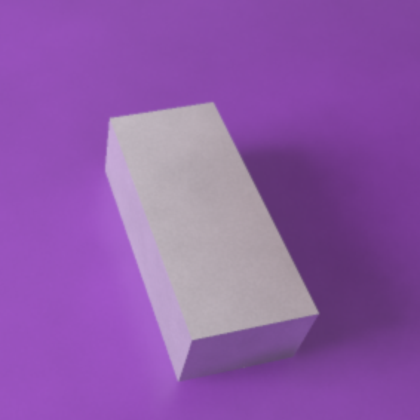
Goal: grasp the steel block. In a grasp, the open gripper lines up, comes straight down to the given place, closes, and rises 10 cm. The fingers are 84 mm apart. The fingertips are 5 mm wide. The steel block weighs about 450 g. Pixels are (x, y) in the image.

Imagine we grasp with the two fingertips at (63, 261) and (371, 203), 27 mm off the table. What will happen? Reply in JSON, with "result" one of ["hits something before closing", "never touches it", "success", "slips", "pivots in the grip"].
{"result": "never touches it"}
